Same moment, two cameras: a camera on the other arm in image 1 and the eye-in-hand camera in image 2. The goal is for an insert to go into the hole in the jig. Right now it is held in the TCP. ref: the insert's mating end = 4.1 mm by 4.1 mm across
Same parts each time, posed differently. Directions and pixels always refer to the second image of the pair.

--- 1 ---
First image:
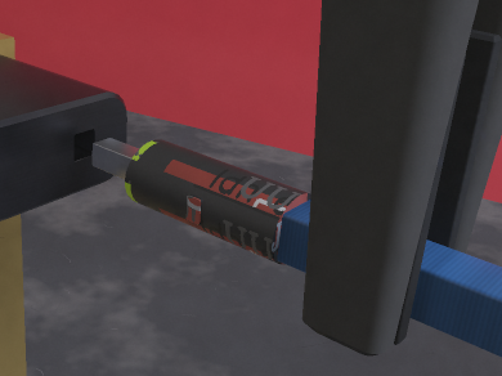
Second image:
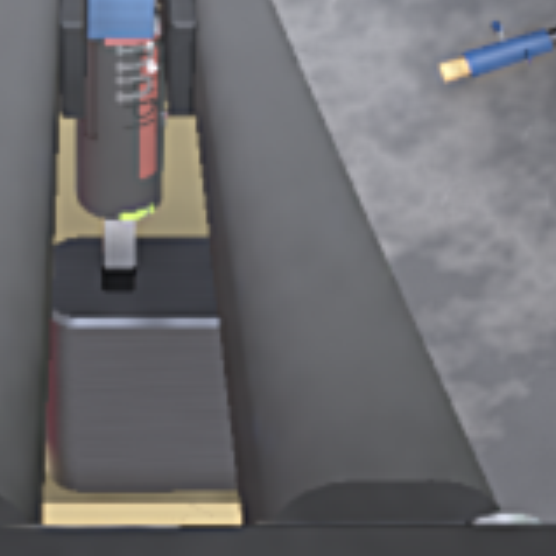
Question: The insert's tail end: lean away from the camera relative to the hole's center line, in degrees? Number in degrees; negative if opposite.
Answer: 0.0
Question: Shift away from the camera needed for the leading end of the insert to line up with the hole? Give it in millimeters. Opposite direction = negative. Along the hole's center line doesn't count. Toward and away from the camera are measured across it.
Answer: 0.0
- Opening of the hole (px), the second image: [118, 277]

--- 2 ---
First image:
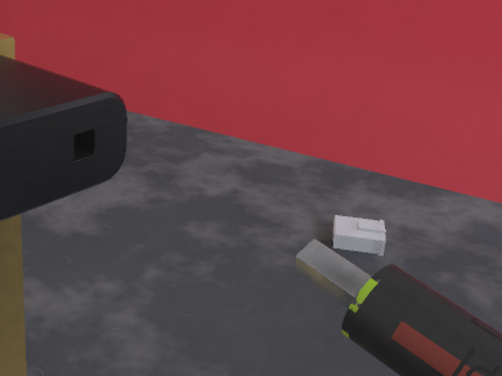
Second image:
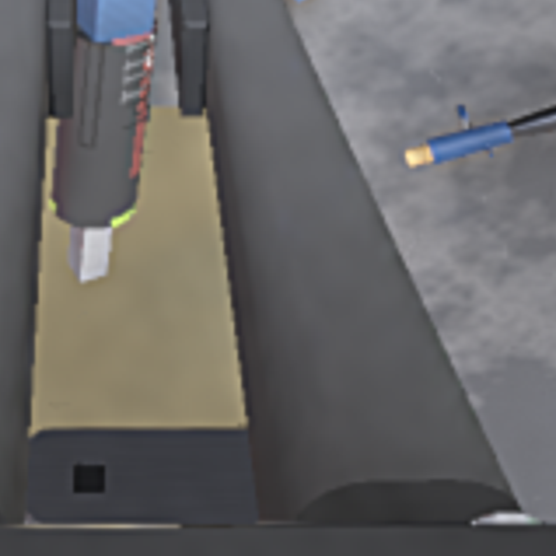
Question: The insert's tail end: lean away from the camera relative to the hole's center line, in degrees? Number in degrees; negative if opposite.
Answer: 9.8
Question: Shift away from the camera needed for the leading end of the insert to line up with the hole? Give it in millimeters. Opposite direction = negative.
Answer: -3.4
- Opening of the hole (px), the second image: [89, 477]

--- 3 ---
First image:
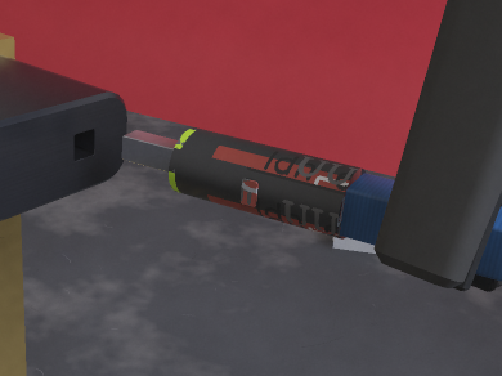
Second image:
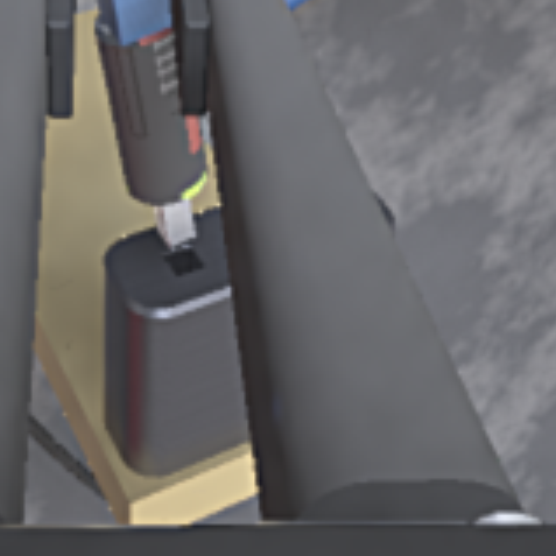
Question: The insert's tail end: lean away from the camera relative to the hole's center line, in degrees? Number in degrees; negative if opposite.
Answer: -5.3
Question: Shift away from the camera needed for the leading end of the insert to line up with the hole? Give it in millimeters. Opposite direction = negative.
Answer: 2.8
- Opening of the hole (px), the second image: [183, 260]
